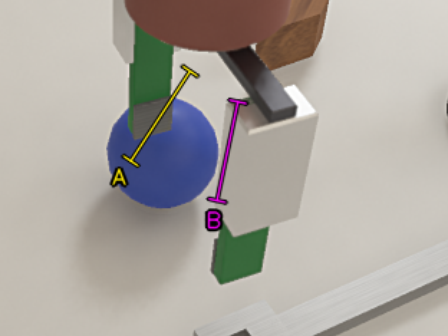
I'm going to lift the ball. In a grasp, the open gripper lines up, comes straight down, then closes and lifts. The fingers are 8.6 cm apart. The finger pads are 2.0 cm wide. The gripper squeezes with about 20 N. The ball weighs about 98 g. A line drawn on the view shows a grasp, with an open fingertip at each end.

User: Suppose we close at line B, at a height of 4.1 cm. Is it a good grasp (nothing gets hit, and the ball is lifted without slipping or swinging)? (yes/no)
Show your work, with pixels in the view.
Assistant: Open fingertips: [217, 200] and [237, 101]
Way in: clear.
The fingers overlap it by 1.1 cm from their tips.
They only catch its edge, so the first finger pushes it aside.
Answer: no
